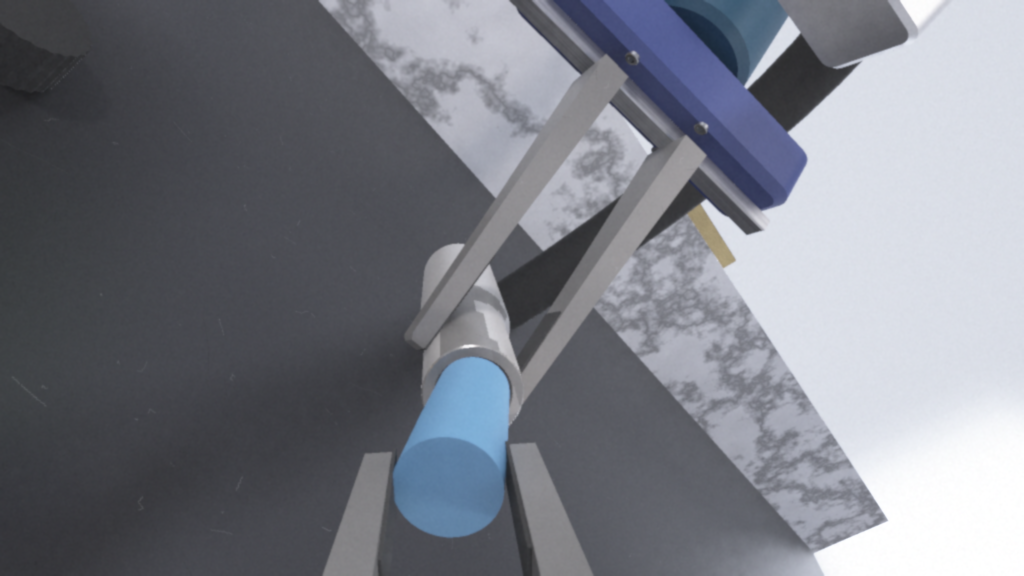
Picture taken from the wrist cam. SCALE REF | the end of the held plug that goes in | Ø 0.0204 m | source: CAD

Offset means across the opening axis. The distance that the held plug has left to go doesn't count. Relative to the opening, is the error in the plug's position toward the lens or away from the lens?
Toward the lens

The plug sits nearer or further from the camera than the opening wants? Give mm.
Nearer, 2.3 mm.

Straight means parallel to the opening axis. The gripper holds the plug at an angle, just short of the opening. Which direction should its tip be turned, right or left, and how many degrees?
Left, 9 degrees
